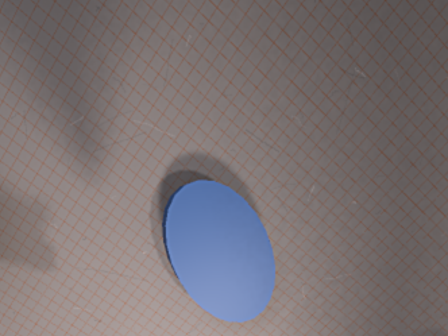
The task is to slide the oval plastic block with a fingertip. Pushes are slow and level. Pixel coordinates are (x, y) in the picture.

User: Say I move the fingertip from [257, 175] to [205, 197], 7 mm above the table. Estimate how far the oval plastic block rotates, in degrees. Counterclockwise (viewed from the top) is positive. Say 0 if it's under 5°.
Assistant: 24
